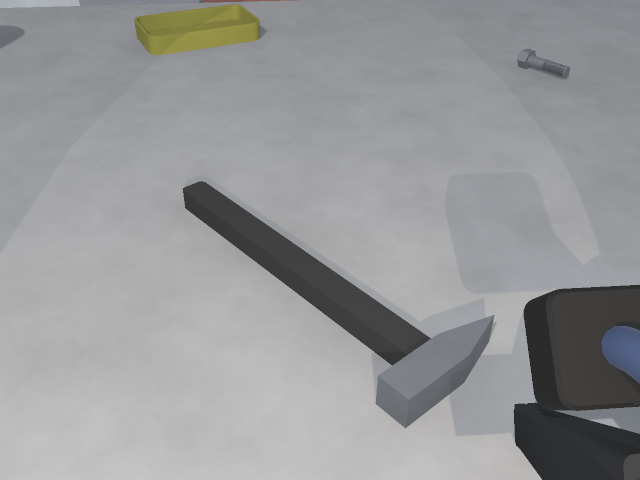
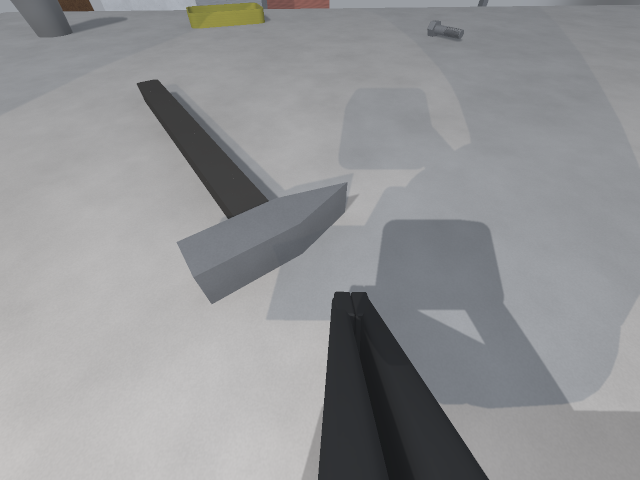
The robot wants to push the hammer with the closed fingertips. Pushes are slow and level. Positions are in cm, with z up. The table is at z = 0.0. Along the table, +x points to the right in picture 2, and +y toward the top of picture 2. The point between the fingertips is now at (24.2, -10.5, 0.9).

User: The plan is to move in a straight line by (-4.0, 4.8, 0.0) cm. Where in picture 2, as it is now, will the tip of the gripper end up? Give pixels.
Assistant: (262, 226)

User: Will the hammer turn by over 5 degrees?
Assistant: No

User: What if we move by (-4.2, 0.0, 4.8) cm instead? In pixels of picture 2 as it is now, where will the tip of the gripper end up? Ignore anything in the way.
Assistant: (189, 230)

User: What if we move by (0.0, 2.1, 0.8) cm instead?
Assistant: (347, 259)
